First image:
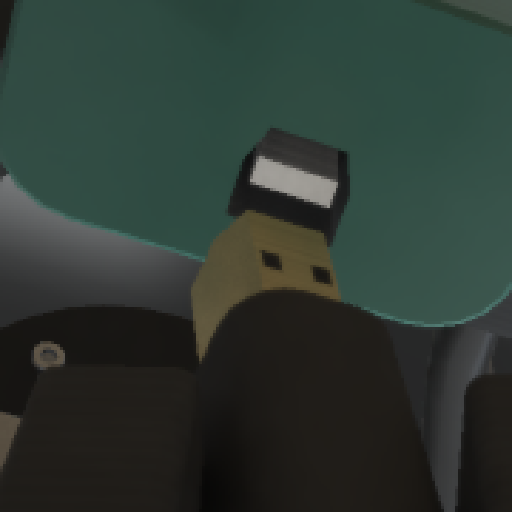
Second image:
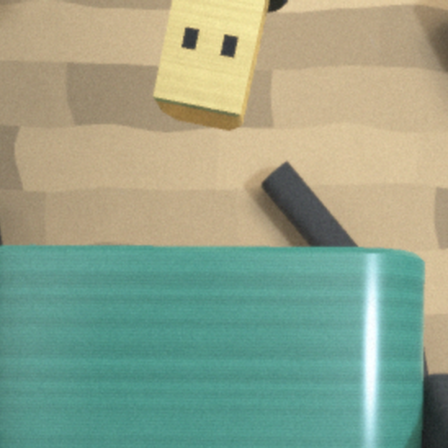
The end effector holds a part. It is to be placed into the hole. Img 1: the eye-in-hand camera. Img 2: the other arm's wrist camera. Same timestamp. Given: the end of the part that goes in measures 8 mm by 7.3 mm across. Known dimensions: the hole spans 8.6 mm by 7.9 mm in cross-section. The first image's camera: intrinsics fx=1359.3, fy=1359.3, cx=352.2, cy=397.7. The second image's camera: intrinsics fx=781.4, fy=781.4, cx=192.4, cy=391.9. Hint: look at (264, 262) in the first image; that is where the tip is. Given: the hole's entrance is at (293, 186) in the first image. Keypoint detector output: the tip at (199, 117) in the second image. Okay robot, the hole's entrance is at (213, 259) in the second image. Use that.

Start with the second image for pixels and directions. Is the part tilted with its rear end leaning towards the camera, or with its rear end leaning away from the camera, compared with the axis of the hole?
towards
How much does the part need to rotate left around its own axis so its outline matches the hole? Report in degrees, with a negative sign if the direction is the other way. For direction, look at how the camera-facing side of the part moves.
-5
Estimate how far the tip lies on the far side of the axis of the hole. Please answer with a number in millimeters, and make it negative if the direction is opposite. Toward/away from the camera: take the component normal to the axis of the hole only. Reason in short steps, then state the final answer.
The second image: tip at (199, 117), hole at (213, 259)
The first image: tip at (264, 262), hole at (293, 186)
Let g be the gap along the axis, d the offset away from the second image's camera, and s the offset to the right in the second image
s ≈ -1.4 mm
In the second image it looks 13.0 mm out along the axis: 0.99 g - 0.14 d = 13.0
In the first image it looks 5.3 mm out along the axis: 0.37 g - 0.9 d + 0.22 s = 5.3
Solving: g = 13.0 mm, d = -0.9 mm
So: -0.9
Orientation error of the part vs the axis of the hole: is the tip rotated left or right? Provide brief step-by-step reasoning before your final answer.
Tip at (199, 117)
10 mm back along its center line: (223, 7)
If it were straight, that would be at (200, 9)
The difference has a component of 22.3 px right
At about 10.81 px/mm, that's 22.3 / 10.81 = 2.1 mm
Its rear end leans asin(2.1 / 10) = 12° that way, so its tip points left
So: left
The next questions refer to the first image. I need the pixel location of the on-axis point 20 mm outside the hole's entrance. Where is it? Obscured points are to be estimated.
(283, 304)
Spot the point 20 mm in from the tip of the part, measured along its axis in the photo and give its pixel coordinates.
(304, 460)
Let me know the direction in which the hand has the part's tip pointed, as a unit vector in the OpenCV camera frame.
[-0.16, -0.64, 0.75]
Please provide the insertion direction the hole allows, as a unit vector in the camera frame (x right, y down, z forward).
[0.00, -0.51, 0.86]
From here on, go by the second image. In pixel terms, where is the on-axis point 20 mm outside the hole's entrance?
(214, 46)
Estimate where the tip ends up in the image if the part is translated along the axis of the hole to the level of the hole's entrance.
(198, 257)
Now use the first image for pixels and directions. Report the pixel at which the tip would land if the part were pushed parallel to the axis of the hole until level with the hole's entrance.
(273, 190)
